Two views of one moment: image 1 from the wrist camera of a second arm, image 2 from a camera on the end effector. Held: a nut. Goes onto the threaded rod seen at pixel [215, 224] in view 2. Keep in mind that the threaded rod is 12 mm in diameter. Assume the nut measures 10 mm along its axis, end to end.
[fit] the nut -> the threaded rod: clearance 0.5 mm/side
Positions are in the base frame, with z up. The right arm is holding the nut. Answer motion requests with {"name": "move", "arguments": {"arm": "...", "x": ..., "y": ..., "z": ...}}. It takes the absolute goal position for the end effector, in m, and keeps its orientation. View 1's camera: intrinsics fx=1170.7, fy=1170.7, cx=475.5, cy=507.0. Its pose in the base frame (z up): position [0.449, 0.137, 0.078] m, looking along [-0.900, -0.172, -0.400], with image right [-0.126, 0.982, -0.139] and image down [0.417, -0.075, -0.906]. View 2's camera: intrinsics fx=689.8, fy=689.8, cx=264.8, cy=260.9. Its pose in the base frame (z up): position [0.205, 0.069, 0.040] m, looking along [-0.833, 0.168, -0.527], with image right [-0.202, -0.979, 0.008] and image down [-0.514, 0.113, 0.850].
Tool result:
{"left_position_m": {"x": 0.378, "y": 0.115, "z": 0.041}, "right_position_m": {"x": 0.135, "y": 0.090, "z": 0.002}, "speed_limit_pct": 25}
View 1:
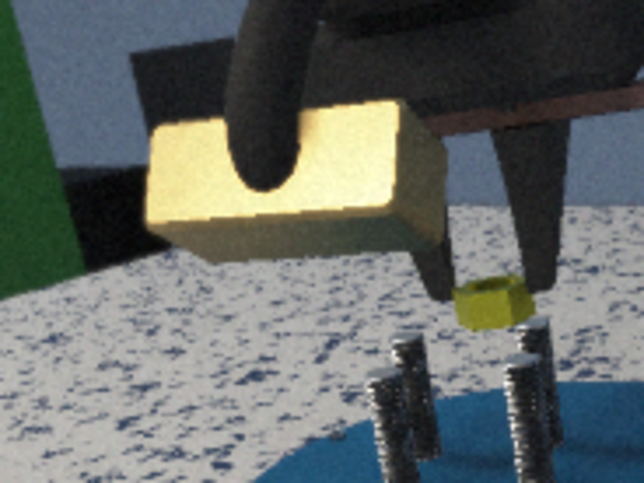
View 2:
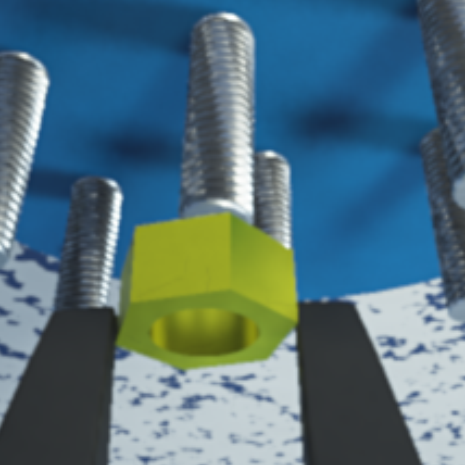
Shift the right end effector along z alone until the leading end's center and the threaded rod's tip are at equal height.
{"name": "move", "arguments": {"arm": "right", "x": 0.135, "y": 0.090, "z": -0.014}}
